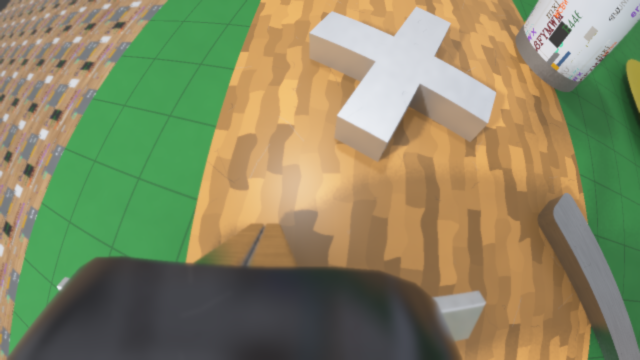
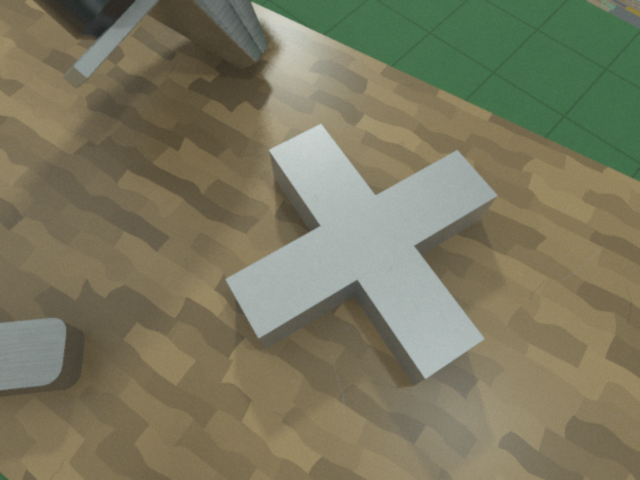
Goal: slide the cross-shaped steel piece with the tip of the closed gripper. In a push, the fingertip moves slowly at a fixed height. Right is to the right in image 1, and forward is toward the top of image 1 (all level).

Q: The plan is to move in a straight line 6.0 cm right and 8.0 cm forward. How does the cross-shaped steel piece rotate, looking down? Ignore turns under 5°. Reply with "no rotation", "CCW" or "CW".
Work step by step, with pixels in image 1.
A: The push goes from (266, 236) to (392, 80).
In image 1, it goes mostly up.
The center of mass is at (401, 70).
The push's line passes through the center of mass.
Pushing up, through the center of mass, slides it with almost no turn.
Answer: no rotation

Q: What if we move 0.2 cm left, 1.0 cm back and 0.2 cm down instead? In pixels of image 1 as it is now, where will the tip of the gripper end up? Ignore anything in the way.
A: (262, 261)
